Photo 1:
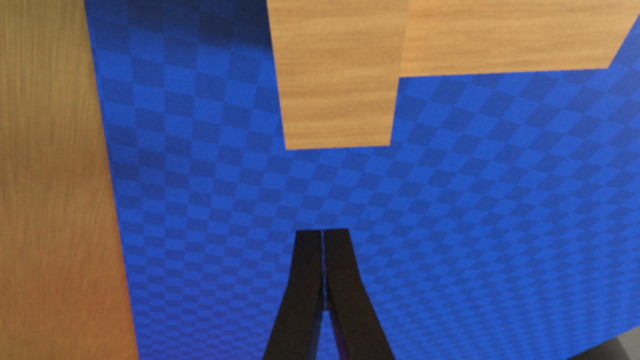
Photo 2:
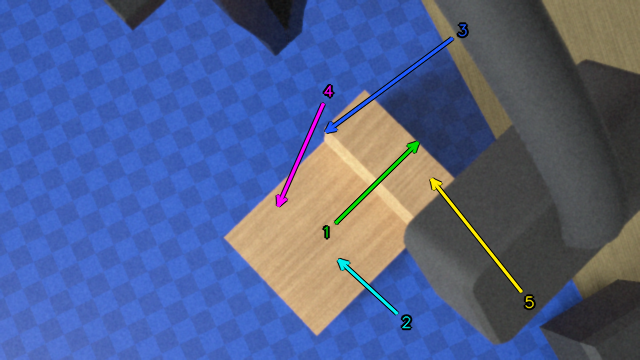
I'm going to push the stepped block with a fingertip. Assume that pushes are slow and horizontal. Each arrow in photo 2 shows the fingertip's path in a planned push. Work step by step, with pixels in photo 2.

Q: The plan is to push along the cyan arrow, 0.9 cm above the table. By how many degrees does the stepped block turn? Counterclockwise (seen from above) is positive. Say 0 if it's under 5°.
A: Center of mass: [354, 203]
Path: [396, 313] to [339, 260]
Looking along the push, its line passes 2.3 cm left of the center of mass.
Pushing on the left turns it clockwise.
Answer: -22
